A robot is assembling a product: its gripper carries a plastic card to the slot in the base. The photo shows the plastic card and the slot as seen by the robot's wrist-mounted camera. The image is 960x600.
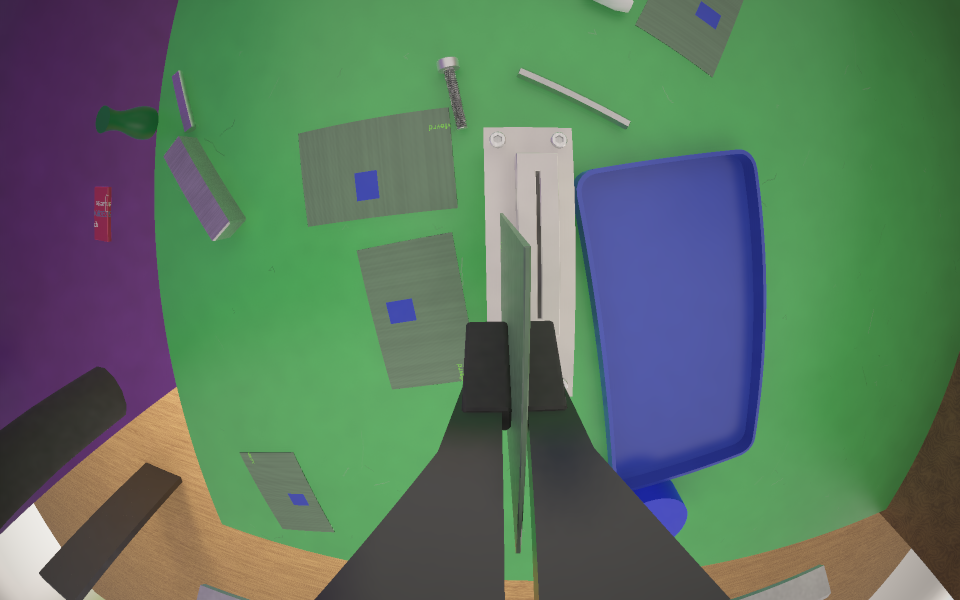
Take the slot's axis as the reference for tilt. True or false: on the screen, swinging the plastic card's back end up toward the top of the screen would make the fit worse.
False
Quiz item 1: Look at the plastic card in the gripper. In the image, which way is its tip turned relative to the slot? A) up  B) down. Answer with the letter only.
A
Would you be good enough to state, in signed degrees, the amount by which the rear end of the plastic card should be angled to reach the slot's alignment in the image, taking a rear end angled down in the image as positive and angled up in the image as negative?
-8°
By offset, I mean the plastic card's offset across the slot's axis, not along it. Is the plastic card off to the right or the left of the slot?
It's off to the left.
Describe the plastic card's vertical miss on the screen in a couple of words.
Too far down
